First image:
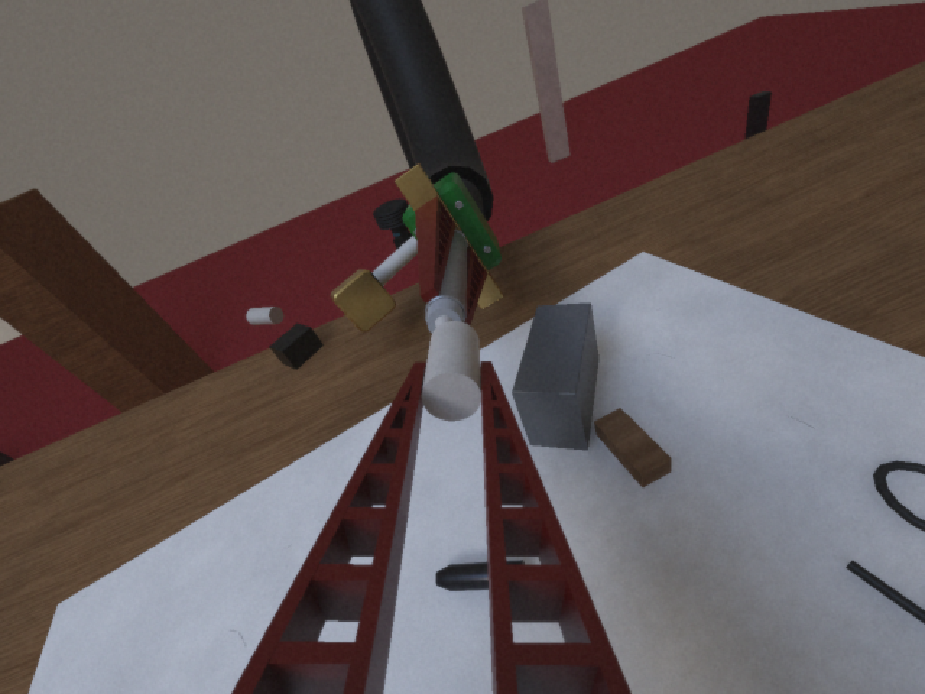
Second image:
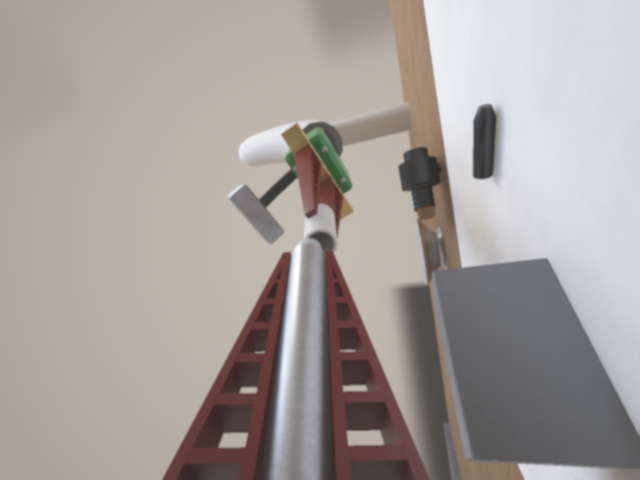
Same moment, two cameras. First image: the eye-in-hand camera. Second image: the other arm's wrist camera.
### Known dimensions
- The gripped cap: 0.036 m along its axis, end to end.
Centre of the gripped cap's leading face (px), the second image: (320, 244)
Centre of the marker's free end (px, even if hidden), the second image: (309, 244)
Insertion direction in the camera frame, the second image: [0.01, 0.50, -0.87]
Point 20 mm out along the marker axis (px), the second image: (309, 227)
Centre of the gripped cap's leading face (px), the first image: (454, 342)
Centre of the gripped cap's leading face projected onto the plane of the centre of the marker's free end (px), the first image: (454, 340)
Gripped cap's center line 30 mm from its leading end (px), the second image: (319, 221)
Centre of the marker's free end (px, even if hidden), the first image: (443, 329)
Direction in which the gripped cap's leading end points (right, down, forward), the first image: [0.01, -0.50, 0.87]
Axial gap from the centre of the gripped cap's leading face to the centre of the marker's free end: 1.6 mm
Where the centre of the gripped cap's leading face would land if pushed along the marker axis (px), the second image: (320, 245)

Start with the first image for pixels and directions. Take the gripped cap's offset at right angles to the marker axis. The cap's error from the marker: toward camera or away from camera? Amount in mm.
Away from camera, 4.3 mm.

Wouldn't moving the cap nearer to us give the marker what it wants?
Yes
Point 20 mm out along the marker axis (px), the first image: (440, 356)

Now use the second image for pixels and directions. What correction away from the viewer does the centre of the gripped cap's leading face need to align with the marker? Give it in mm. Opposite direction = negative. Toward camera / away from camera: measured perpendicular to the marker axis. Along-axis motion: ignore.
-0.9
